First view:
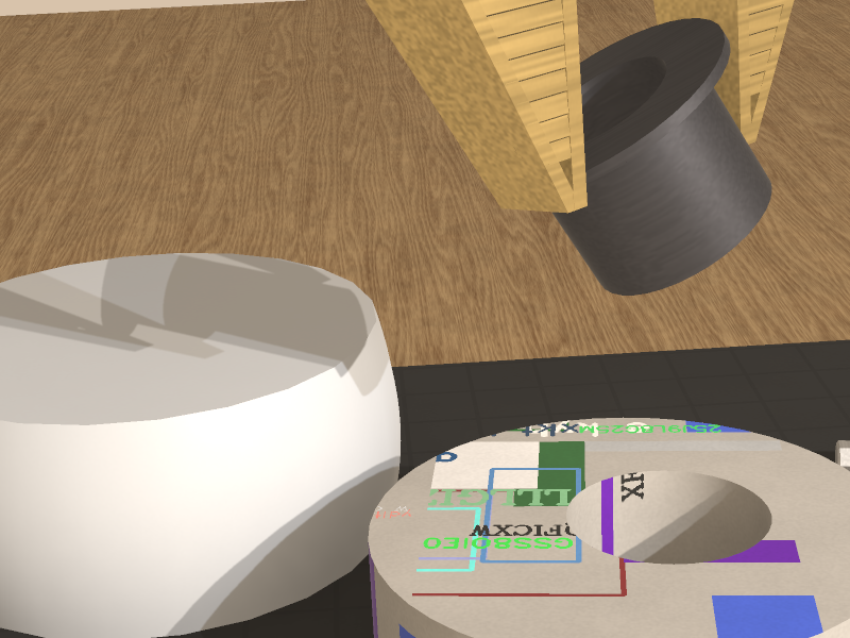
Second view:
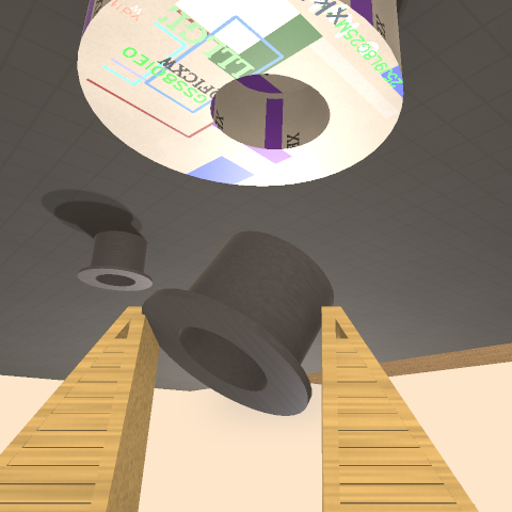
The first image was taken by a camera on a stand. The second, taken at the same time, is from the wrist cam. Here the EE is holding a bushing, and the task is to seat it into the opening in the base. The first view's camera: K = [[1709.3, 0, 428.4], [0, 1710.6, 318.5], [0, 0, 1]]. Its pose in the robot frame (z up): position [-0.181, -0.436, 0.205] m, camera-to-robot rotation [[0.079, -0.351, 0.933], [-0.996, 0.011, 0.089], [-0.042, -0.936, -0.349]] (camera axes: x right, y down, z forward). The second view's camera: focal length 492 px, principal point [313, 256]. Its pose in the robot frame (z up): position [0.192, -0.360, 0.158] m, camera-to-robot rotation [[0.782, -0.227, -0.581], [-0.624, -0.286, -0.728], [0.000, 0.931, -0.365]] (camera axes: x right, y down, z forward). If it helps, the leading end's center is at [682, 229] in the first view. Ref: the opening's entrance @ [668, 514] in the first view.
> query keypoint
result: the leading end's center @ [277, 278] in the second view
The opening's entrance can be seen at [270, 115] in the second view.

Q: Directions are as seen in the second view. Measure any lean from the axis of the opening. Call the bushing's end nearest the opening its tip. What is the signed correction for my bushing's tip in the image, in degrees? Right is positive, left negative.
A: -27°
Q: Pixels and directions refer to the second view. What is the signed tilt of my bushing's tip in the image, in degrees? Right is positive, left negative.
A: 27°
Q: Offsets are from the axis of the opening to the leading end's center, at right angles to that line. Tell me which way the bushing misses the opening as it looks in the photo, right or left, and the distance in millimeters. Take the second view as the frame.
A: Right, 3.5 millimeters
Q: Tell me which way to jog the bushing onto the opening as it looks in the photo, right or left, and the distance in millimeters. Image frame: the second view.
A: Left, 3.5 millimeters
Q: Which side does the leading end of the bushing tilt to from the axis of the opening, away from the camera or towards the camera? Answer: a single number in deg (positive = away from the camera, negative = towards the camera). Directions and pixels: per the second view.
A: 17
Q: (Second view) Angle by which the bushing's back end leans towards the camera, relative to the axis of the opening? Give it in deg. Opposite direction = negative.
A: 17
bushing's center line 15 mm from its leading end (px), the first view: [639, 162]
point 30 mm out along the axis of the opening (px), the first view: [669, 362]
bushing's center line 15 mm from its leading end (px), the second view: [249, 319]
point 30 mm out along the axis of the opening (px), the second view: [267, 200]
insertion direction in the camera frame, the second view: [0.00, -0.93, 0.37]
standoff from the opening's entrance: 53.7 mm
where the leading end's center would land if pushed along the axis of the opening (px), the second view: [282, 116]
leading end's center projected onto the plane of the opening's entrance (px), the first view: [680, 508]
